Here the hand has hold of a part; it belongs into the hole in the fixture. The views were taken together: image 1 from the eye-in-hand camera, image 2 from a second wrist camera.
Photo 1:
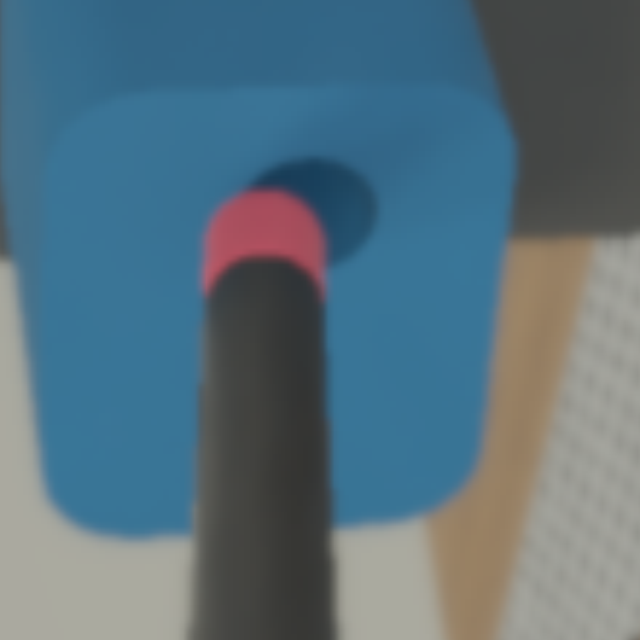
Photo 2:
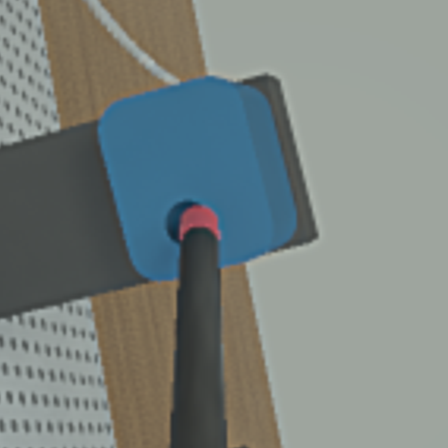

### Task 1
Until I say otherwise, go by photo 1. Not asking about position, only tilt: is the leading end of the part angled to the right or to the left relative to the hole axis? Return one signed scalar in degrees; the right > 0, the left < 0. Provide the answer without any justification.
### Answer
4
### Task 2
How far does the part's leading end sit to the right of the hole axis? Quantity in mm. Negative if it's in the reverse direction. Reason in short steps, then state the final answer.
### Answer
Leading end at (264, 241), hole at (306, 216)
Gap along the axis ≈ 2.8 mm
Pushed straight in, it lands at (258, 215)
Its miss has a component of 45.7 px to the left
Scale that way ≈ 15.01 px/mm
Offset = 45.7 / 15.01 = 3.0 mm
Final answer: -3.0
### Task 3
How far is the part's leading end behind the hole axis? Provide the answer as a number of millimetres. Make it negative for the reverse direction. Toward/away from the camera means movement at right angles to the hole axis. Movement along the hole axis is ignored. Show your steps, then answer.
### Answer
Photo 1: leading end at (264, 241), hole at (306, 216)
Photo 2: leading end at (199, 222), hole at (187, 223)
Let g be the gap along the axis, d the offset away from photo 1's camera, and s the offset to the right in photo 1
s ≈ -3.0 mm
In photo 1 it looks 0.9 mm out along the axis: 0.62 g + 0.79 d + 0.01 s = 0.9
In photo 2 it looks 0.3 mm across the axis (down is positive): -0.98 d + 0.22 s = 0.3
Solving: g = 2.7 mm, d = -1.0 mm
Final answer: -1.0
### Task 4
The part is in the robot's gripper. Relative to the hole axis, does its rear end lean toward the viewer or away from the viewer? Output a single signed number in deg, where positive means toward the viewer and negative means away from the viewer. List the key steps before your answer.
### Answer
If it were straight, the part would be seen about 38° from end-on
It's seen about 19° from end-on
Its rear end leans 38 - 19 = 19° toward the viewer, so its leading end points away from the viewer
Final answer: 19
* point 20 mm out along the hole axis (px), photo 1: (351, 409)
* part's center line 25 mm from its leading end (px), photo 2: (199, 266)
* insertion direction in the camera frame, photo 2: [0.15, -0.12, 0.98]
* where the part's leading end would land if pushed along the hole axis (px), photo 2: (202, 221)
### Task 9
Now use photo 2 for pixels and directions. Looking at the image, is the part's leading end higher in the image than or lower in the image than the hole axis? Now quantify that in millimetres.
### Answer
0.6 mm higher
